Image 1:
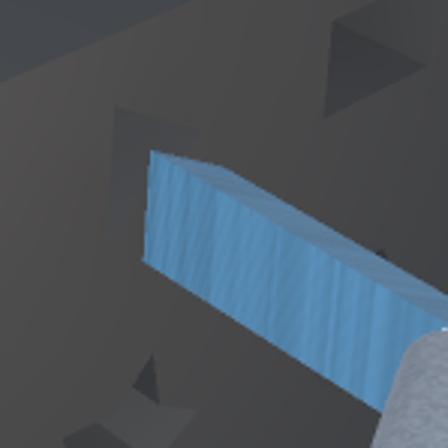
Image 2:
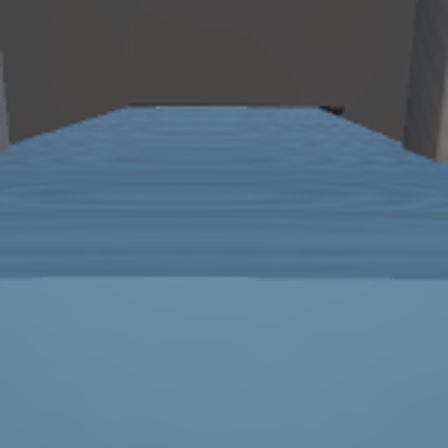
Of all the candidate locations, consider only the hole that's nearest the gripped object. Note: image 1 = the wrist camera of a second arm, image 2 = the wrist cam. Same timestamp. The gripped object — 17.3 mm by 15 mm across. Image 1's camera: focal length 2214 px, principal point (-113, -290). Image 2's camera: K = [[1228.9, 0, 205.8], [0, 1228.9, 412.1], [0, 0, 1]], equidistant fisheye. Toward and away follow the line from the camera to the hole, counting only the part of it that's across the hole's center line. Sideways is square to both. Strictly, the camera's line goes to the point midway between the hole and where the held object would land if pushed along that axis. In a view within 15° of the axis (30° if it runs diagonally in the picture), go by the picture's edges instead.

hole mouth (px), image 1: (142, 160)
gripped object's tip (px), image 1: (172, 192)
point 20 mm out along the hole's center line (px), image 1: (254, 225)
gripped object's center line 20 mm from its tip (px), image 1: (288, 262)
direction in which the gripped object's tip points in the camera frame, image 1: [-0.65, -0.29, 0.71]
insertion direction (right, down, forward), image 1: [-0.65, -0.27, 0.71]
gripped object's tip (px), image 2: (222, 160)
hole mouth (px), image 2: (235, 166)
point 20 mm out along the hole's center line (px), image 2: (239, 184)
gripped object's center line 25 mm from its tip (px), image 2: (219, 183)
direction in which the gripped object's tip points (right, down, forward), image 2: [0.02, -0.27, 0.96]
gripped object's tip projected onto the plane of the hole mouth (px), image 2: (222, 155)
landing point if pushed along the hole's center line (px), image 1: (136, 171)
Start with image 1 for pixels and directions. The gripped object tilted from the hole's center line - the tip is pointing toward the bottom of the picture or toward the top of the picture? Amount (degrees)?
up, 1°
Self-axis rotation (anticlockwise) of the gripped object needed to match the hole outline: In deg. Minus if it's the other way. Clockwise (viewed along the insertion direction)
-1
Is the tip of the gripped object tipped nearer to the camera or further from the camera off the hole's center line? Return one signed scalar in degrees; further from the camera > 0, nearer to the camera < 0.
0
